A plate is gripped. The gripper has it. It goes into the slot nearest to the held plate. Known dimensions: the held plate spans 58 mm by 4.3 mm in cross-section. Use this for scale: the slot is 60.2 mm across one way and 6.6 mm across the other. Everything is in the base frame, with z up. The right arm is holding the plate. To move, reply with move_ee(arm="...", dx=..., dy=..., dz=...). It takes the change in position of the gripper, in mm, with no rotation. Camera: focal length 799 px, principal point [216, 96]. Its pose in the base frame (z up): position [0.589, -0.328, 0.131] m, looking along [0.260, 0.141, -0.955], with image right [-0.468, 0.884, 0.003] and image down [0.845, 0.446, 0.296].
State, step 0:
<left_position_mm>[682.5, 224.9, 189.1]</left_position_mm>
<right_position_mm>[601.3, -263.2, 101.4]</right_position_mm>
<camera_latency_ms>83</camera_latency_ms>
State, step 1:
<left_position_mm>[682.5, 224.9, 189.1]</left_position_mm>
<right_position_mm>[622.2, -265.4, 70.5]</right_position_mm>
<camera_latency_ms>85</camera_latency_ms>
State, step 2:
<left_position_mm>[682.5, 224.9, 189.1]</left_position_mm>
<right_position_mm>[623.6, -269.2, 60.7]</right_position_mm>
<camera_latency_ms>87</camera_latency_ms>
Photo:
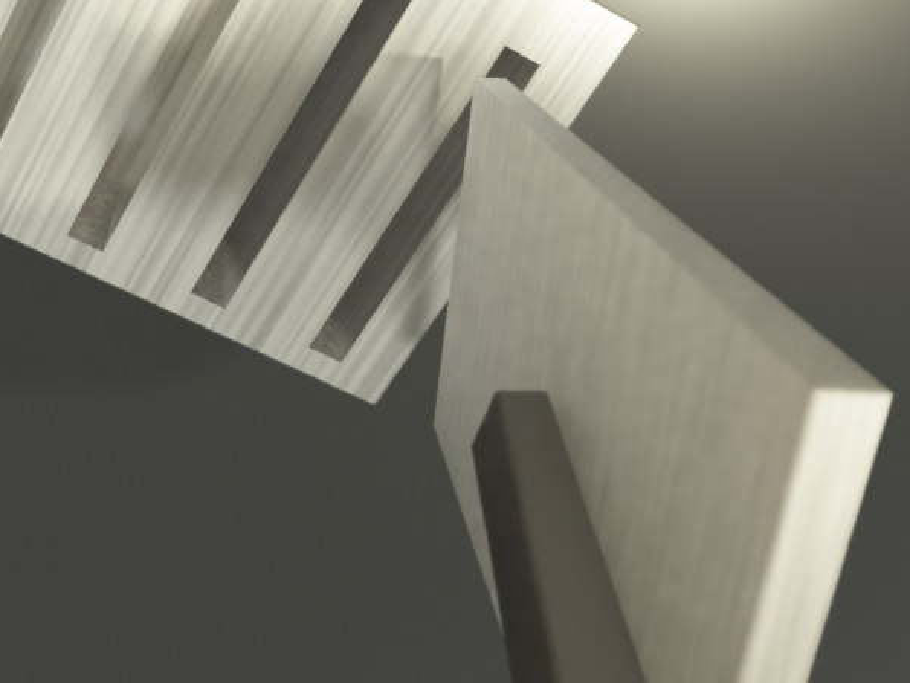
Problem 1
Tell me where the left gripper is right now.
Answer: [682.5, 224.9, 189.1]
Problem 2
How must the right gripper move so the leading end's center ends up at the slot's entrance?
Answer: move_ee(arm="right", dx=-0.4, dy=-6.0, dz=-10.3)
